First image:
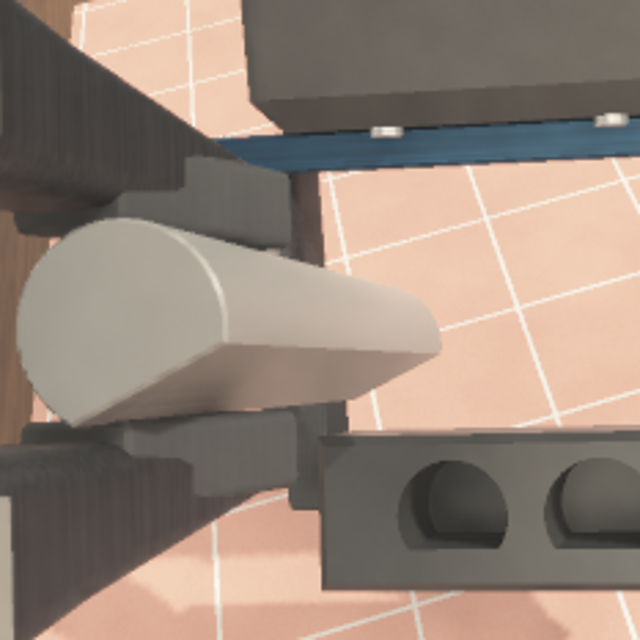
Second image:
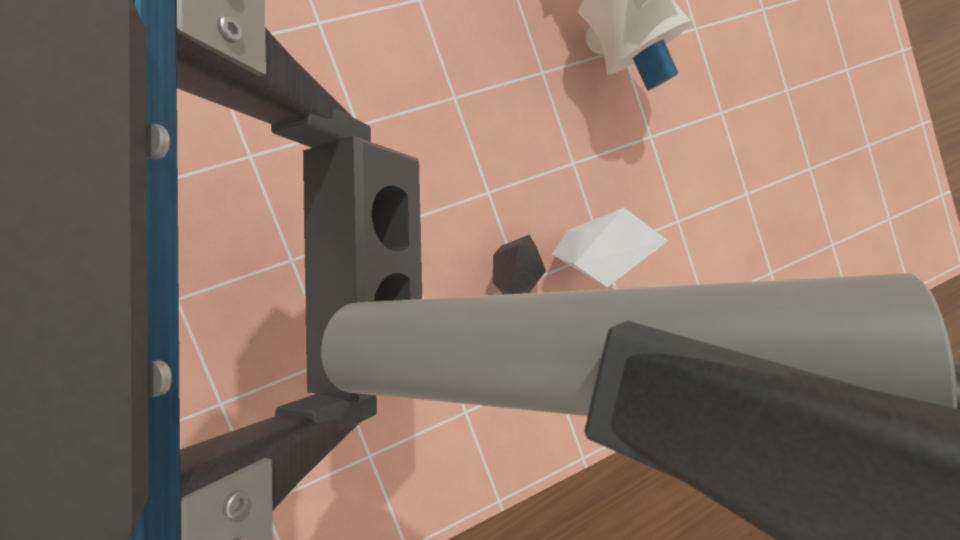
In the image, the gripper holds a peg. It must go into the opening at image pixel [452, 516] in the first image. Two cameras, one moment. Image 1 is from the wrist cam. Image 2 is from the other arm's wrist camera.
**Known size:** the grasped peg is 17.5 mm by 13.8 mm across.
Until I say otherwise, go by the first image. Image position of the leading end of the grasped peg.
(383, 346)
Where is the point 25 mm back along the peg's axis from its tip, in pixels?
(332, 342)
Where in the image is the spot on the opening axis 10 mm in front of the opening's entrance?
(436, 525)
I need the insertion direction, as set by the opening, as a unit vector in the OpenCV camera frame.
[0.13, -0.01, 0.99]
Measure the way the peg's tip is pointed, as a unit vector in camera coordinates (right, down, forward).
[0.09, -0.01, 1.00]
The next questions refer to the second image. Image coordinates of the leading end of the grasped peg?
(357, 346)
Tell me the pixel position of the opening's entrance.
(397, 306)
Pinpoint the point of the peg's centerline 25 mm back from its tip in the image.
(461, 349)
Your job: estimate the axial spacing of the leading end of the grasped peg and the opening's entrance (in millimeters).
13.2
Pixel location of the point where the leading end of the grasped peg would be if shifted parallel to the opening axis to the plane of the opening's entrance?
(313, 343)
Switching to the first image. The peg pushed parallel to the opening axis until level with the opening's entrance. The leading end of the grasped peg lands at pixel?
(407, 347)
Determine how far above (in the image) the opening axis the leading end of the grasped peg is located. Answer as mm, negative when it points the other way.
26.4
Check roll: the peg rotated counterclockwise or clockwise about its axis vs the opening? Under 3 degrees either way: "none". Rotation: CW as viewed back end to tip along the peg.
Counterclockwise
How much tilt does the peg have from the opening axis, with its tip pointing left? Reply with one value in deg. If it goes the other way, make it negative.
2.1
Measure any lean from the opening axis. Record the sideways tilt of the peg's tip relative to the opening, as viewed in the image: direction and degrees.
Left, 2.1°
